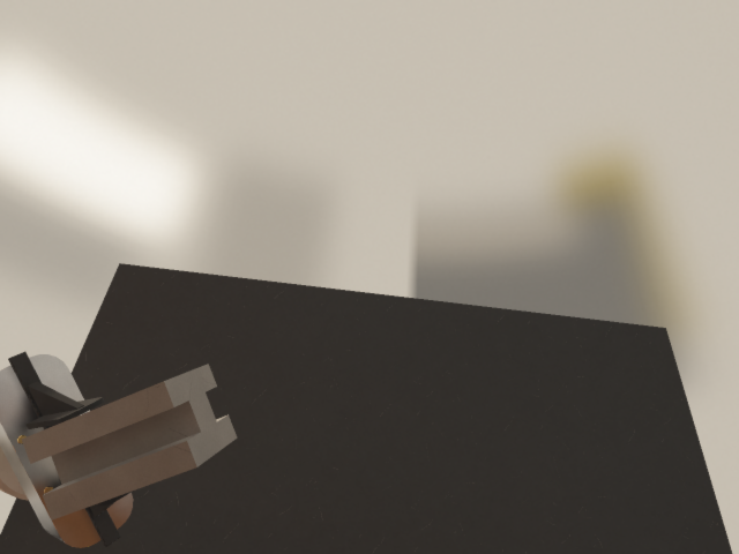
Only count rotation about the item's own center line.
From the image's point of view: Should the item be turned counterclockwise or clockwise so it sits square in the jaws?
Counterclockwise
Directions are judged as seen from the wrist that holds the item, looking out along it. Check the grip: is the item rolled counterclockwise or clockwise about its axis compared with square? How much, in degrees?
7 deg counterclockwise
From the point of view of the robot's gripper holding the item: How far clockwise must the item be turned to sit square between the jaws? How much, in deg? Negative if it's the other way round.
7
